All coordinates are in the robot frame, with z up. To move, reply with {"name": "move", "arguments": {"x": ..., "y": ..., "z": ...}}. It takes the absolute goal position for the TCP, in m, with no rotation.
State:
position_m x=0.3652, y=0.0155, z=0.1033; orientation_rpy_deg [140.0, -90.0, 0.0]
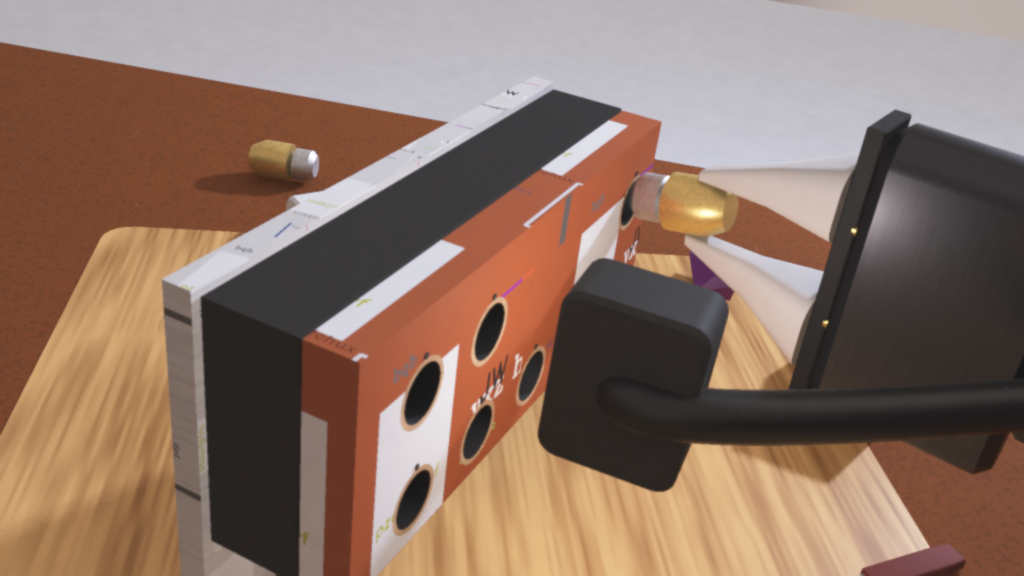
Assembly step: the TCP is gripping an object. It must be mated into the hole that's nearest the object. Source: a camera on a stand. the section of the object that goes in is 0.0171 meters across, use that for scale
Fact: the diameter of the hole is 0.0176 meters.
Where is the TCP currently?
x=0.3652, y=0.0155, z=0.1033
